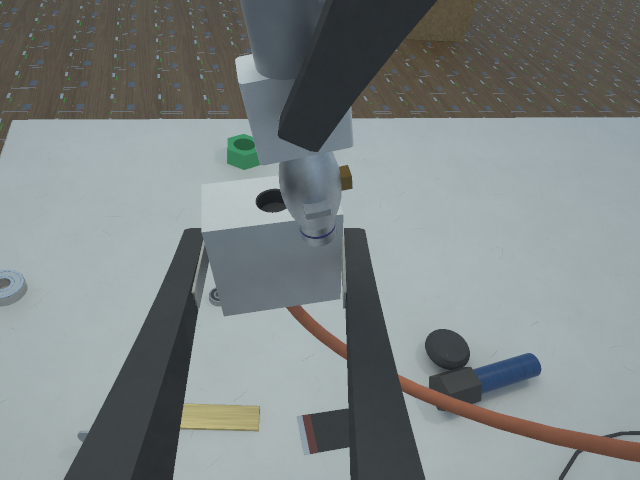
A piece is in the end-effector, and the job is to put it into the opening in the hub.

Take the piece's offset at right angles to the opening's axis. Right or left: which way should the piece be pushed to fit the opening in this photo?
It should be pushed to the left.
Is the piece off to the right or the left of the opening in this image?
The right
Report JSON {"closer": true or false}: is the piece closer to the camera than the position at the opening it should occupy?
{"closer": true}
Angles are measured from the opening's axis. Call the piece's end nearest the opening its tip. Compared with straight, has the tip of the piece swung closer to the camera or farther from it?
farther
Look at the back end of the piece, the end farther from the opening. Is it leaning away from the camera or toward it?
Toward it
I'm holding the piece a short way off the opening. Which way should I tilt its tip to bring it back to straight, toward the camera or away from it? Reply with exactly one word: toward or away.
toward
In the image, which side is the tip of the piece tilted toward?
Right
